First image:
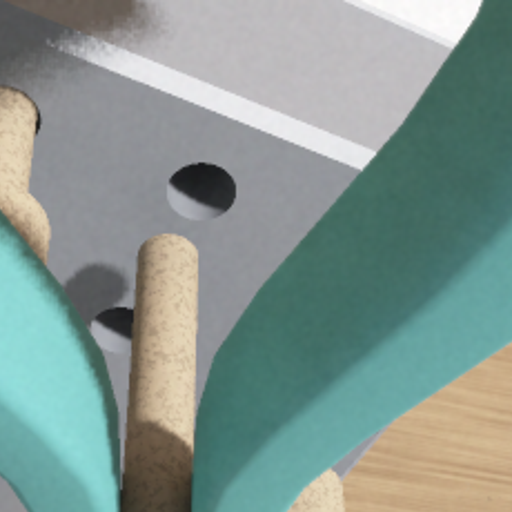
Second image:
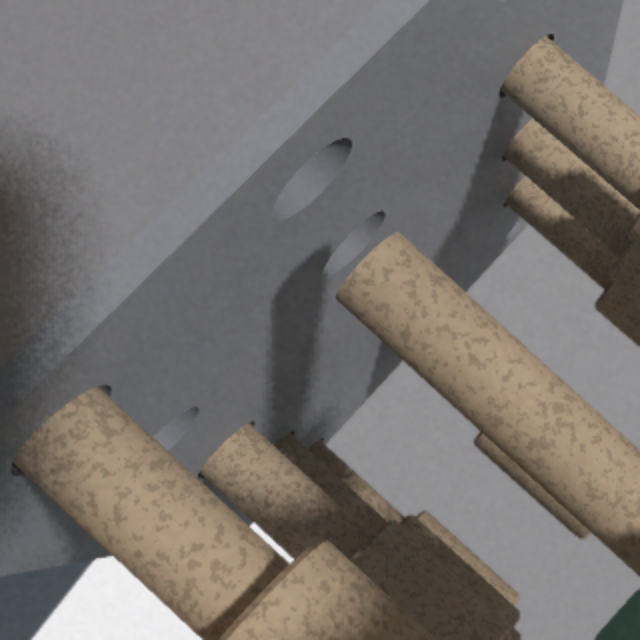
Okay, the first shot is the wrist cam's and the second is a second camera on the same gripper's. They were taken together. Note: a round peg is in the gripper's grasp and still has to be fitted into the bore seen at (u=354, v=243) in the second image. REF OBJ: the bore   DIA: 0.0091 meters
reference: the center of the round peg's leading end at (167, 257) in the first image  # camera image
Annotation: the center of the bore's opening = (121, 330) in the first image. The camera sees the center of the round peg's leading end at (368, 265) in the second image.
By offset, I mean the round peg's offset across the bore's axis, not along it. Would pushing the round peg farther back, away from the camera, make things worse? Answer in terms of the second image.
No
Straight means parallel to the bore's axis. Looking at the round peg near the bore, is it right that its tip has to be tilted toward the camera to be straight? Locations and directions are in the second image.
No
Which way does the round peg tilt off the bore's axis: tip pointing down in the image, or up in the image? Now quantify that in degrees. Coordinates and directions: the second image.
1° up
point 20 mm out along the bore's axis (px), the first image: (117, 433)
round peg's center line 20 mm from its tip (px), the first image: (162, 370)
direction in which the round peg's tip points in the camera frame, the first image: [0.03, -0.81, 0.59]
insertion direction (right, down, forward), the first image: [0.01, -0.80, 0.61]
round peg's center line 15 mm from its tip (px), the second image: (495, 381)
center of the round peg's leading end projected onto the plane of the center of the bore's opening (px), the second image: (308, 212)
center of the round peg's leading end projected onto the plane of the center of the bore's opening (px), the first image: (168, 222)
